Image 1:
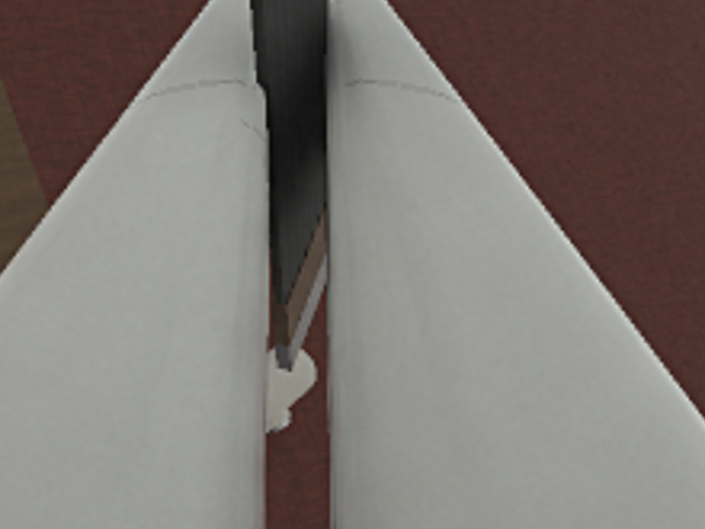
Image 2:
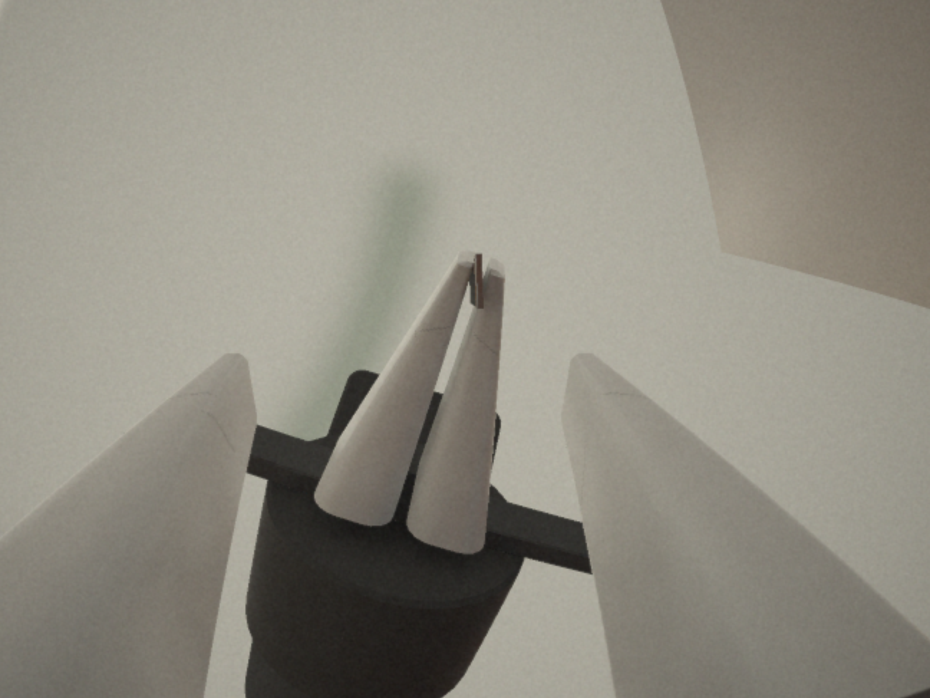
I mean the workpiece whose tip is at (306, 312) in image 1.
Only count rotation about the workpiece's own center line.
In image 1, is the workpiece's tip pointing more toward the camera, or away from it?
away

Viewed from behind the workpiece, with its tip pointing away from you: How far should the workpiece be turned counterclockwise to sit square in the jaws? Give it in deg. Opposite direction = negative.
19

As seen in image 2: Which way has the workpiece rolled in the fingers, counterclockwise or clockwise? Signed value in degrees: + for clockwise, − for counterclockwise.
-19

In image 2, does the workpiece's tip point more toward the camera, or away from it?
toward
